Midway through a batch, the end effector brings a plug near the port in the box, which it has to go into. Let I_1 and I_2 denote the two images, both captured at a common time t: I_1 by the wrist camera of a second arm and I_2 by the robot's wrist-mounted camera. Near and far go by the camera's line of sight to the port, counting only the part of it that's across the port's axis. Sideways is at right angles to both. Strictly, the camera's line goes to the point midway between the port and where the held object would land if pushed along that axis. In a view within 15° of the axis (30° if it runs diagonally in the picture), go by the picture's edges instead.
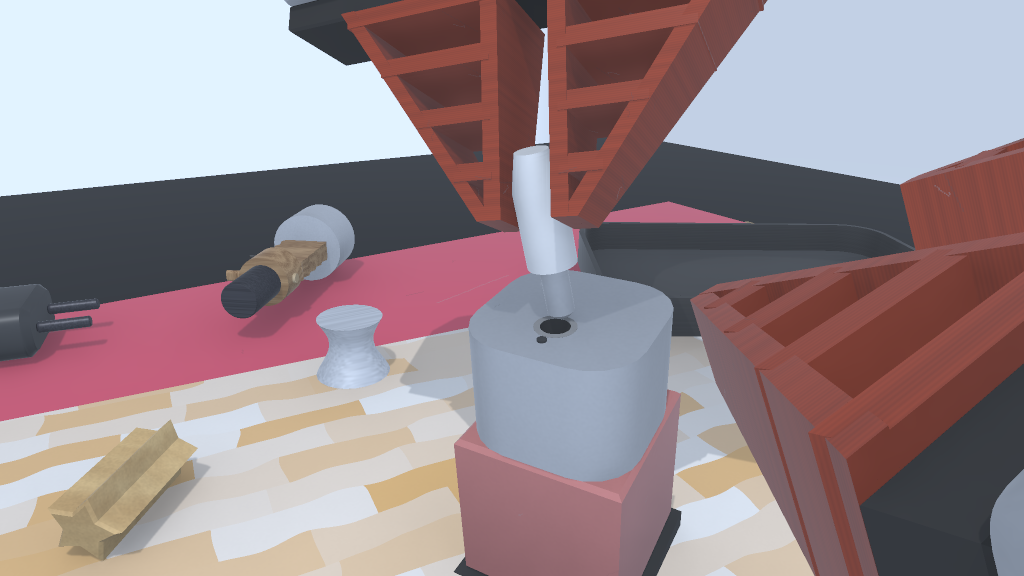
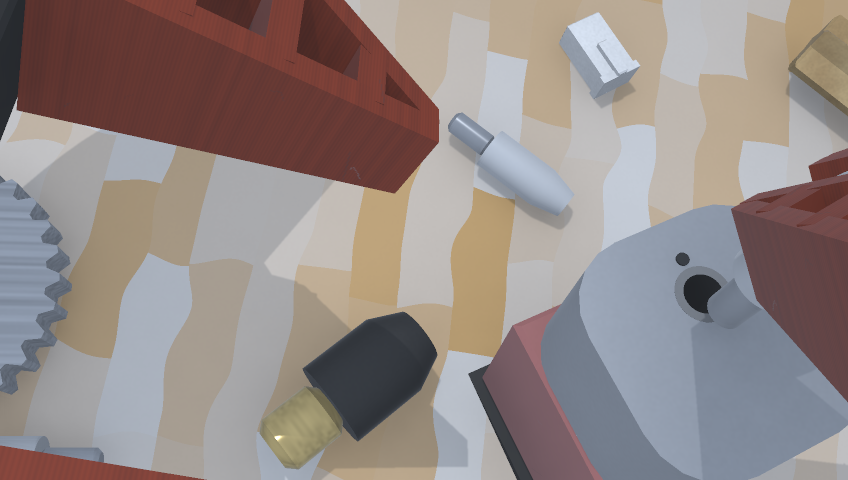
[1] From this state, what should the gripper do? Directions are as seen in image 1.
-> Swing the plug's rear end 9.1° right and 2.5° towards the camera, pivoting on its leading end. Shift the plug 1 mm left and 3 mm towards the camera. Then guide it straight in.
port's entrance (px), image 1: (555, 326)
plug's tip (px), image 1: (561, 314)
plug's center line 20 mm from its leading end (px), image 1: (544, 220)
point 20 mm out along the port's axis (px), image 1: (554, 231)
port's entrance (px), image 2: (703, 293)
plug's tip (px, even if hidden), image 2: (722, 313)
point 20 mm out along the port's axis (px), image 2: (771, 236)
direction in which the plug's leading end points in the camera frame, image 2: [-0.22, 0.49, 0.84]
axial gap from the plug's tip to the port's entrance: 1 mm
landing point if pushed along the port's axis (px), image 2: (719, 315)
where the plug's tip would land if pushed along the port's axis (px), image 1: (562, 317)
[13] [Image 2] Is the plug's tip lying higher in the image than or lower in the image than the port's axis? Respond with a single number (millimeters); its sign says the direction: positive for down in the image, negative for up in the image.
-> 4
